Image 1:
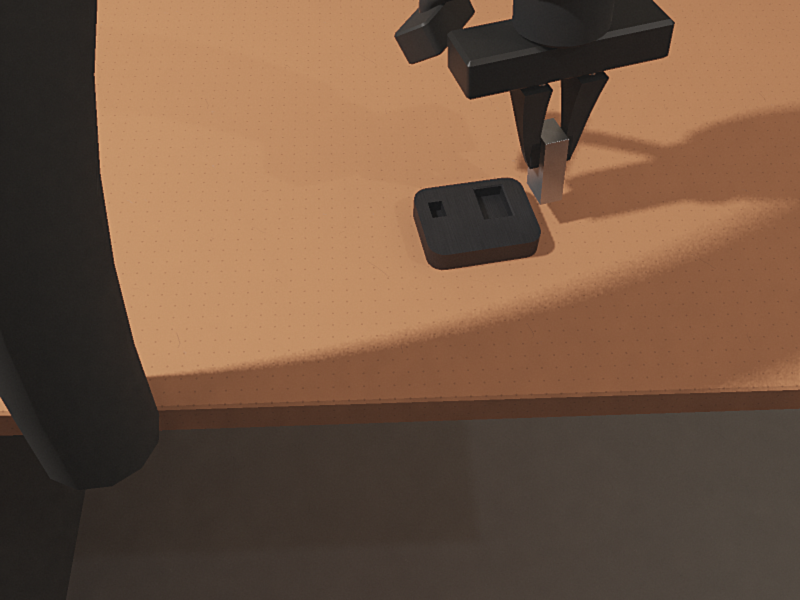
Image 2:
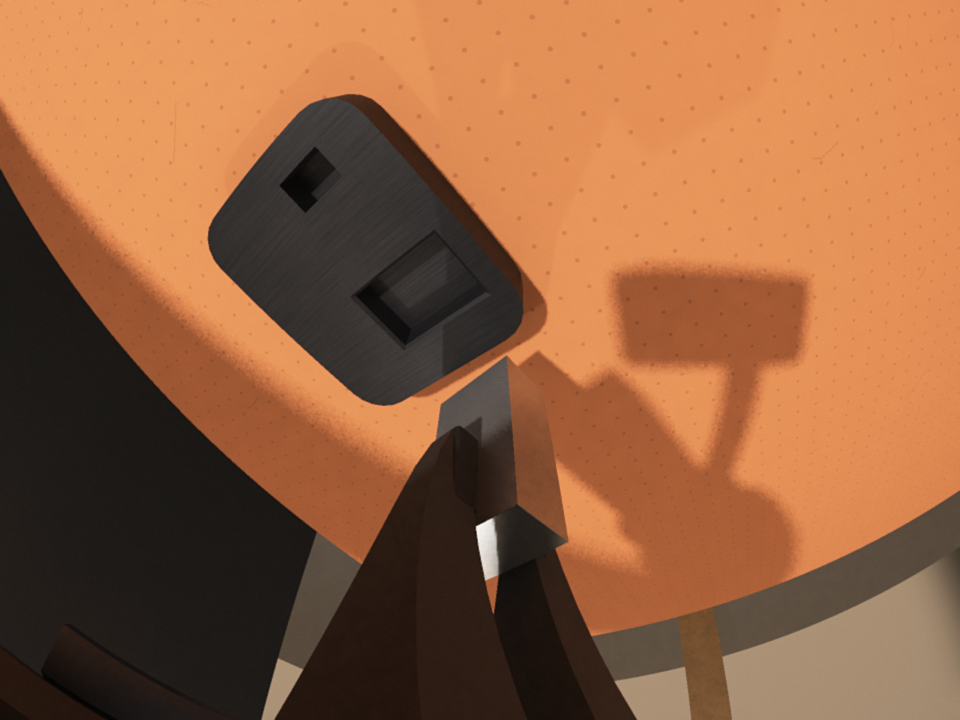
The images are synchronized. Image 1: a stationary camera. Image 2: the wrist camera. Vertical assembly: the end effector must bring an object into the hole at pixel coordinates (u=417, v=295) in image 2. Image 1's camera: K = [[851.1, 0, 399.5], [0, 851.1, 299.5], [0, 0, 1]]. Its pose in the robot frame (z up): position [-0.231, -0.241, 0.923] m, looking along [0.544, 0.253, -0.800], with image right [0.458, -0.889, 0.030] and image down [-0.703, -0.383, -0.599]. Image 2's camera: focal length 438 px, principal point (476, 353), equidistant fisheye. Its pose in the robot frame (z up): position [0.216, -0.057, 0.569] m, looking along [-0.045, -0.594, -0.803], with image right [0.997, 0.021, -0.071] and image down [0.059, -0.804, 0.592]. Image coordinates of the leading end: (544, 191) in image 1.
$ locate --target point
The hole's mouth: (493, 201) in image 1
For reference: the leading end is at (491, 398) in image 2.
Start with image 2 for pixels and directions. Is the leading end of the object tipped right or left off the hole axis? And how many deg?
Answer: Left, 2°
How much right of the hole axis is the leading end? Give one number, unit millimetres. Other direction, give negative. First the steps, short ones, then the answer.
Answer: Leading end at (491, 398), hole at (417, 295)
Gap along the axis ≈ 6.0 mm
Pushed straight in, it lands at (492, 385)
Its miss has a component of 89.6 px right
Scale that way ≈ 3.43 px/mm
Offset = 89.6 / 3.43 = 26.1 mm
Answer: 26.1
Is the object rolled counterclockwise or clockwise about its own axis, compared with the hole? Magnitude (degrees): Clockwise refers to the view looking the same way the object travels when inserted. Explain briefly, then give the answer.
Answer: Across its leading end, its midline runs from (459, 420) to (525, 373)
Matched to the hole, that would run from (457, 418) to (527, 375)
So it's rolled about 4° counterclockwise
Answer: Counterclockwise, 4°
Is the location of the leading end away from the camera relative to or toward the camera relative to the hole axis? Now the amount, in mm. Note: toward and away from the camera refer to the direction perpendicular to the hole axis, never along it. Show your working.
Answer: Image 2: leading end at (491, 398), hole at (417, 295)
Image 1: leading end at (544, 191), hole at (493, 201)
Let g be the gap along the axis, d the offset away from image 2's camera, and s the offset to the right in image 2
s ≈ 26.1 mm
In image 2 it looks 21.0 mm out along the axis: 0.51 g + 0.84 d - 0.18 s = 21.0
In image 1 it looks 12.9 mm out along the axis: 0.7 g - 0.31 d + 0.65 s = 12.9
Solving: g = 6.1 mm, d = 26.9 mm
Answer: Away, 26.9 mm
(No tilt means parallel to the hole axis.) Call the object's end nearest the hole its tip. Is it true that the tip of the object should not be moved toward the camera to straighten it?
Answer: No
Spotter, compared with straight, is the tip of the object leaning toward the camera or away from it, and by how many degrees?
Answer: Away from the camera, 7°
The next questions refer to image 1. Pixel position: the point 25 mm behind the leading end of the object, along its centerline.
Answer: (546, 164)
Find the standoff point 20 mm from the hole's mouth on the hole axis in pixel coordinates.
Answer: (496, 182)
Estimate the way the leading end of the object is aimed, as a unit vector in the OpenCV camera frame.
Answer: [0.05, 0.67, 0.74]
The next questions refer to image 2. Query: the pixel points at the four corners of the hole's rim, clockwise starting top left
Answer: (354, 297), (434, 234), (485, 293), (404, 347)
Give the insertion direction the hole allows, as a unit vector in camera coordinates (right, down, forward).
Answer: [0.07, -0.59, 0.80]
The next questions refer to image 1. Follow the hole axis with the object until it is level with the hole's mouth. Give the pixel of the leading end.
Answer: (542, 197)
